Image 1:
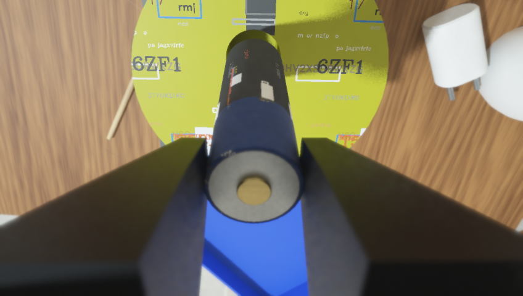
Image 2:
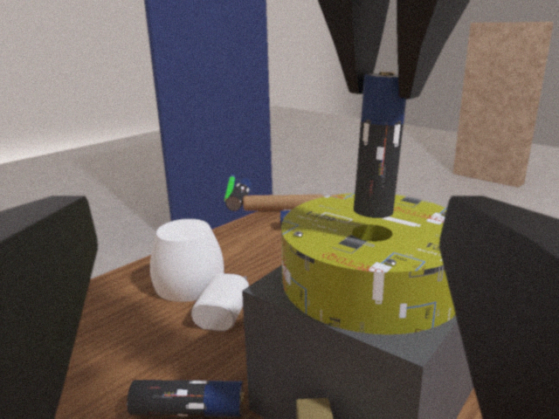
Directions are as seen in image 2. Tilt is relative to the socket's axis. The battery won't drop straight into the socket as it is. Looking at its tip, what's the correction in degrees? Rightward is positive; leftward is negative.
+2°

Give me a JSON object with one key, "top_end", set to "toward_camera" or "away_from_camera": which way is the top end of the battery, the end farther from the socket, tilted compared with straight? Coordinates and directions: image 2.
{"top_end": "away_from_camera"}
